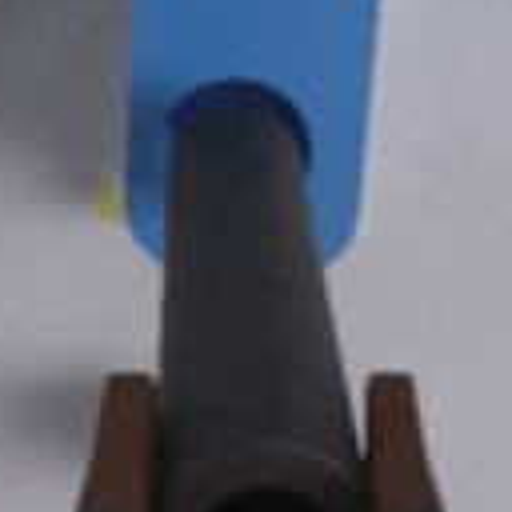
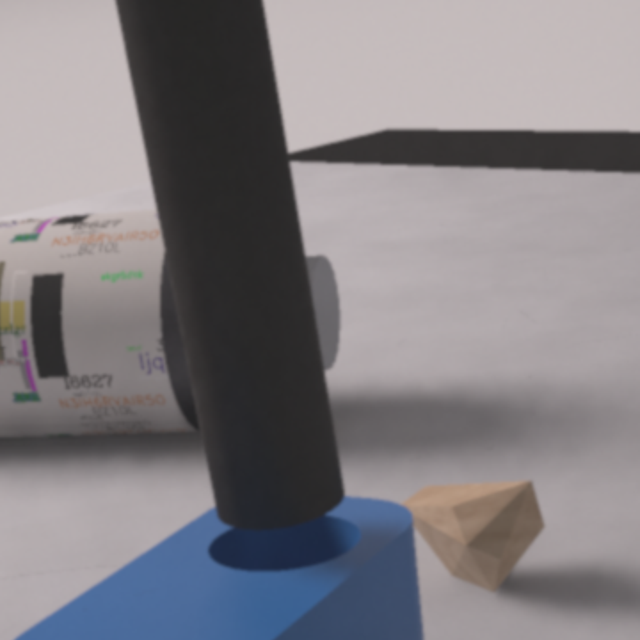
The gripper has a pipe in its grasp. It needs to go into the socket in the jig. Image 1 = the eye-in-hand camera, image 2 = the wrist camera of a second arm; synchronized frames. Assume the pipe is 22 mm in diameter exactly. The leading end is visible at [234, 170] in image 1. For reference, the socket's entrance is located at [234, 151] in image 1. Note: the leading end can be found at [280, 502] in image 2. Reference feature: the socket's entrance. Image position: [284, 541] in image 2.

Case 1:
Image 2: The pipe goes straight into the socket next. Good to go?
No. Swing the pipe's back end 3 degrees to the right and 3 degrees away from the viewer, pivoting on its leading end. Then slide it straight in.
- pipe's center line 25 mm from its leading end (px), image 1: [238, 224]
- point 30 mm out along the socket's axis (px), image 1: [234, 226]
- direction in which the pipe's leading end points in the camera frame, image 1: [-0.04, -0.21, 0.98]
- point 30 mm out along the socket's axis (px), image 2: [263, 372]
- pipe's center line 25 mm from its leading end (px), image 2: [255, 363]
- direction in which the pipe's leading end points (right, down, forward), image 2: [0.18, 0.92, 0.36]
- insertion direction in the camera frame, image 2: [0.12, 0.94, 0.32]
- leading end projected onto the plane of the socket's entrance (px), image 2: [285, 540]
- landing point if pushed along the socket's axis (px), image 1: [234, 154]
